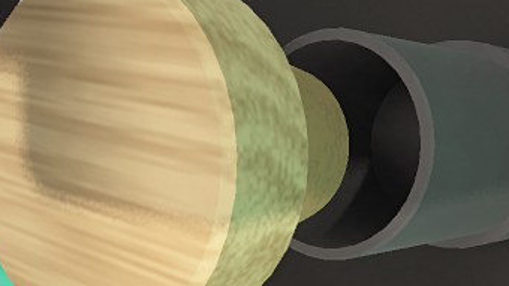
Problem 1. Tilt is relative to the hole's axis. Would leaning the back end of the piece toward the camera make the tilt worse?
Yes
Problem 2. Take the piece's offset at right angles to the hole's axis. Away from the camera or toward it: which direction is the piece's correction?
Toward the camera.
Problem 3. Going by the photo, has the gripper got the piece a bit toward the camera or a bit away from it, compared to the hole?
A bit away from the camera, 5 mm.
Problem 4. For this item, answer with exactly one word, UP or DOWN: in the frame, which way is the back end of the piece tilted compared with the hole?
DOWN
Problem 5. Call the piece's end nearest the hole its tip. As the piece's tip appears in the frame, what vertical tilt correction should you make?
Tip tilted down
